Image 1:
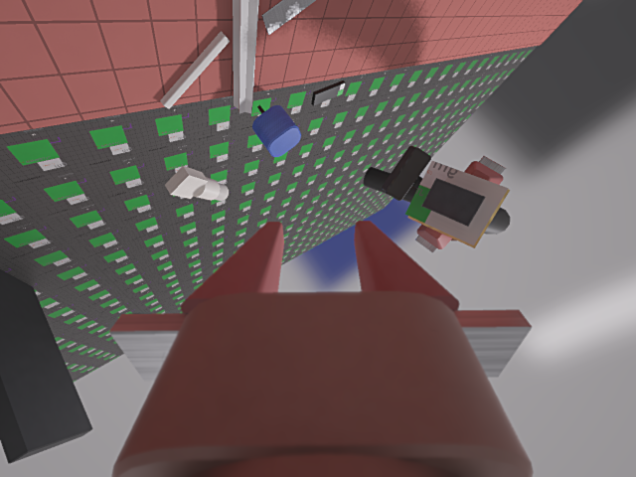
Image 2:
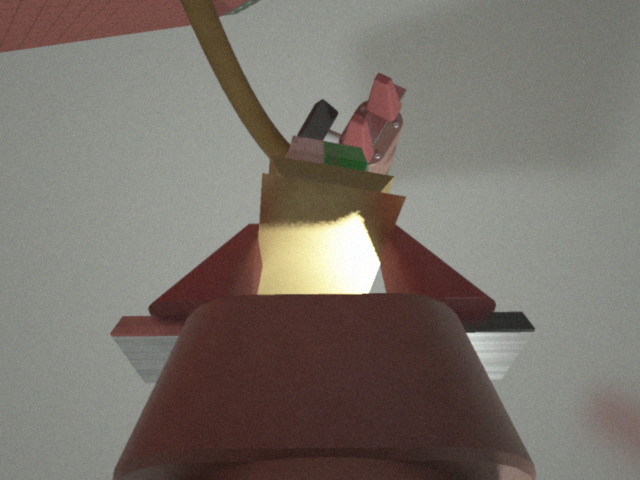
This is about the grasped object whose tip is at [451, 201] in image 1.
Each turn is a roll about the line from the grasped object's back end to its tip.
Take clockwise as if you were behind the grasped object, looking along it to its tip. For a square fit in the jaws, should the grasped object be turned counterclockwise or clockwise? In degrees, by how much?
11° counterclockwise
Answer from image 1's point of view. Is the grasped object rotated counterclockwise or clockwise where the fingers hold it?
Counterclockwise
